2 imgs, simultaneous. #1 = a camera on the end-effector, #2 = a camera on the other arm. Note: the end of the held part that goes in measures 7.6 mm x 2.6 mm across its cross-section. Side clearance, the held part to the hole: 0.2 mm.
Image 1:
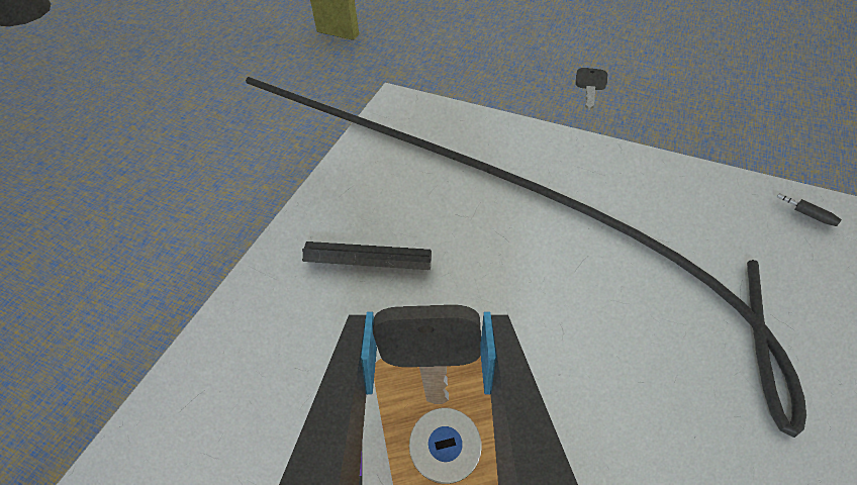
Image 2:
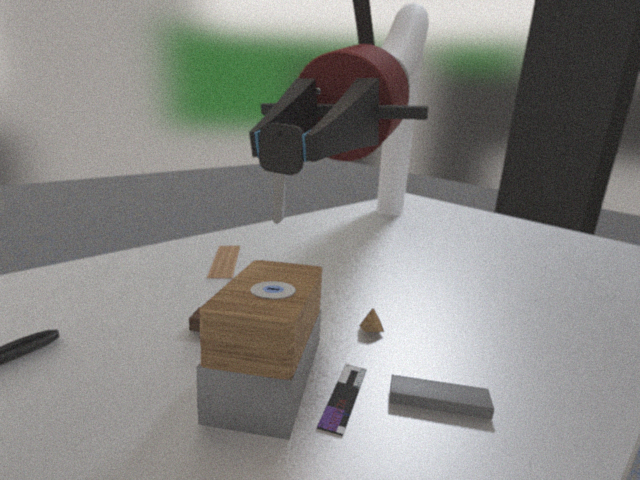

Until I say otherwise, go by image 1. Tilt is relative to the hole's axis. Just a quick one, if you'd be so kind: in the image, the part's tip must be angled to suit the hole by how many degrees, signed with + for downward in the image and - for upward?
-4°
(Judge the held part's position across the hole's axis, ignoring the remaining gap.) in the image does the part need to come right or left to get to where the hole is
right
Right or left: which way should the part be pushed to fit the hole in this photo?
It should be pushed to the right.
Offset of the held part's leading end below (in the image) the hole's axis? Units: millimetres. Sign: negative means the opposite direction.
-3.7
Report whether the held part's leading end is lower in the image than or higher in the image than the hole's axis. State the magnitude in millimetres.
higher, 3.7 mm
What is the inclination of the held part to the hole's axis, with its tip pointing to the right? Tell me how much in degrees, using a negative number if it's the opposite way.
4
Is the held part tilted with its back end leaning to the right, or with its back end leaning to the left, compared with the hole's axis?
left
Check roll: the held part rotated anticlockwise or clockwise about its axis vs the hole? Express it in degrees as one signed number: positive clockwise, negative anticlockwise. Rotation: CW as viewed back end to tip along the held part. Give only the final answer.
13
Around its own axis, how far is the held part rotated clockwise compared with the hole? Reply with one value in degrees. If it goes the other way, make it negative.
13
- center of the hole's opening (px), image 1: (445, 443)
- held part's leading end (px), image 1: (438, 400)
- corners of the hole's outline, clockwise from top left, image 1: (434, 442), (454, 437), (456, 445), (436, 450)
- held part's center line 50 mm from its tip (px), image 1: (426, 326)
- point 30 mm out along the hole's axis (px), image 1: (446, 423)
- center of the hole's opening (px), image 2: (273, 289)
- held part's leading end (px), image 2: (276, 223)
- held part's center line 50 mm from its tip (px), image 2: (282, 138)
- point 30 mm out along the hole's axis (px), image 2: (274, 243)
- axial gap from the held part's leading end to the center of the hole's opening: 44.0 mm
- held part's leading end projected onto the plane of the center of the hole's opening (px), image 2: (274, 291)
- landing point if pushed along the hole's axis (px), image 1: (437, 434)
